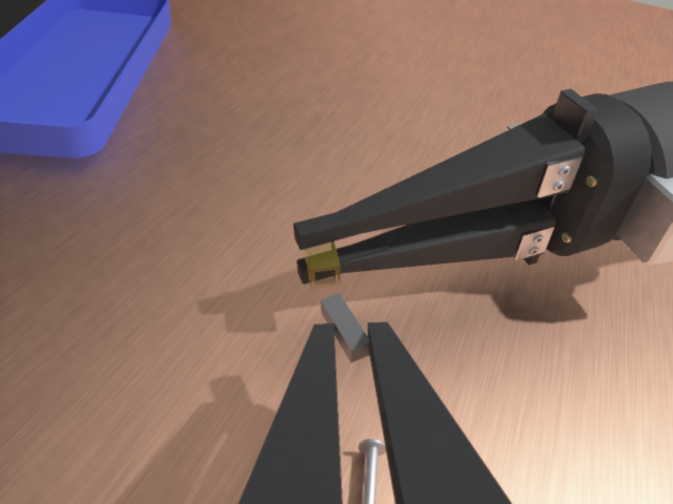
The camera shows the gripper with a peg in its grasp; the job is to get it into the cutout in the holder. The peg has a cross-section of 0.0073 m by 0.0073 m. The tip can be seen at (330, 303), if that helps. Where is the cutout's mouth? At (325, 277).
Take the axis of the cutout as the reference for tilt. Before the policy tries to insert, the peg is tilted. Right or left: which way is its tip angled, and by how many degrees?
Left, 16 degrees

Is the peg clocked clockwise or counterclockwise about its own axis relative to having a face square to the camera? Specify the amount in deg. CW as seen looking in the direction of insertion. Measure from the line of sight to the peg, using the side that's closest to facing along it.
19 degrees clockwise

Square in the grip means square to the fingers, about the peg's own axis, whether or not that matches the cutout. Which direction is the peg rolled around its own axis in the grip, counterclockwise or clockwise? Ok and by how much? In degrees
1 degree counterclockwise

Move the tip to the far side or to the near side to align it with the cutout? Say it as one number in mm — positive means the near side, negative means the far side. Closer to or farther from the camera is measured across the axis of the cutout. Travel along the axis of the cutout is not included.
-13.4

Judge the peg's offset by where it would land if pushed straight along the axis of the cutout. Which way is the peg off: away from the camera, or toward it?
toward

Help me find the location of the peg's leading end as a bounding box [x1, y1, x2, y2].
[320, 292, 339, 313]

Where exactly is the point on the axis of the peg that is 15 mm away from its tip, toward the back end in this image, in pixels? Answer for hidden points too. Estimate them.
(348, 333)

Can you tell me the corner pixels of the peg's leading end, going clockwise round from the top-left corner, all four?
(320, 299), (339, 292), (339, 306), (321, 313)

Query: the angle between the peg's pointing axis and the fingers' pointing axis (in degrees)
36

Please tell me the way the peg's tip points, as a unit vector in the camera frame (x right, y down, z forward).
[-0.43, -0.64, 0.64]

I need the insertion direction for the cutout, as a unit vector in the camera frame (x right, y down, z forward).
[-0.16, -0.72, 0.67]

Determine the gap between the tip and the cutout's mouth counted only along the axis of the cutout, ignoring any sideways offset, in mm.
23.7

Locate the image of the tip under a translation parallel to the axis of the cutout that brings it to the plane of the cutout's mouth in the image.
(320, 255)

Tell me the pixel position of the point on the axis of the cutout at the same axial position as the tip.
(335, 324)
